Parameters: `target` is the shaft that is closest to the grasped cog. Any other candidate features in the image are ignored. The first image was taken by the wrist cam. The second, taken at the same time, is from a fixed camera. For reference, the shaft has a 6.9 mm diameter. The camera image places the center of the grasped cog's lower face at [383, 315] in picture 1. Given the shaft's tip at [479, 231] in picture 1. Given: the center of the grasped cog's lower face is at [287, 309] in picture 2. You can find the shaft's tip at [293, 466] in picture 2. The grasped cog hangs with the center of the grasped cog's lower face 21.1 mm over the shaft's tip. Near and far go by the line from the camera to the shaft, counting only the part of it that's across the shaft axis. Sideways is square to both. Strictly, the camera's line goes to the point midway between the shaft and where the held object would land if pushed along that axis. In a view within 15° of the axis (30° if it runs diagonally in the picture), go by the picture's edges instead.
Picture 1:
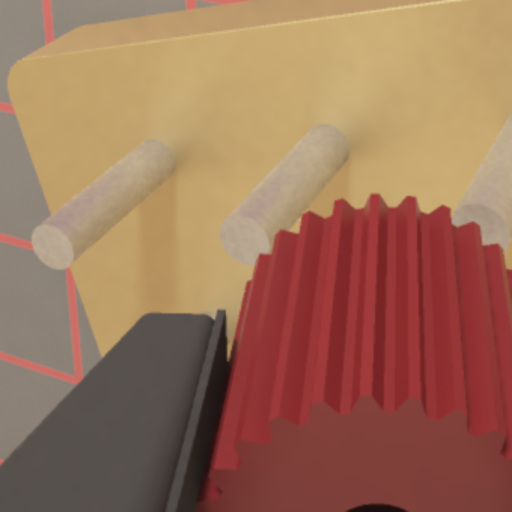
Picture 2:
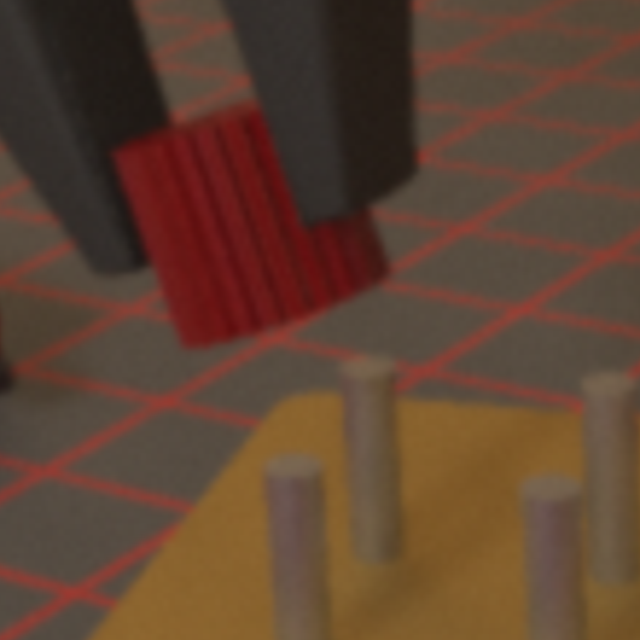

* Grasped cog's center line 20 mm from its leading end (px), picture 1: [378, 503]
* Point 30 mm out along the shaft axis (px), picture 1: [378, 427]
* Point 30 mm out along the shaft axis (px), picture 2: [278, 220]
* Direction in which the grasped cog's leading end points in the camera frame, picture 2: [0.33, 0.94, -0.04]
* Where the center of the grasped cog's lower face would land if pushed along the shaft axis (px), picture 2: [297, 482]
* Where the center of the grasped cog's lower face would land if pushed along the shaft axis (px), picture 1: [453, 196]

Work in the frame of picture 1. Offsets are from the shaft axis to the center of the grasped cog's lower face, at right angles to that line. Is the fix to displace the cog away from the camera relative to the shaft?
Yes

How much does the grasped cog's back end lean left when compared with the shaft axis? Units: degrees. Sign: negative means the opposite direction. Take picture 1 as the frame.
-19

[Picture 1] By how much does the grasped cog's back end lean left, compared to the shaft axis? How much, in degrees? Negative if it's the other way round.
-19

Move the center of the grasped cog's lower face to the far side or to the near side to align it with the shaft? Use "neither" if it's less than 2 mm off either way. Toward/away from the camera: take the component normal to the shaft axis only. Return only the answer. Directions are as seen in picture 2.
Far side
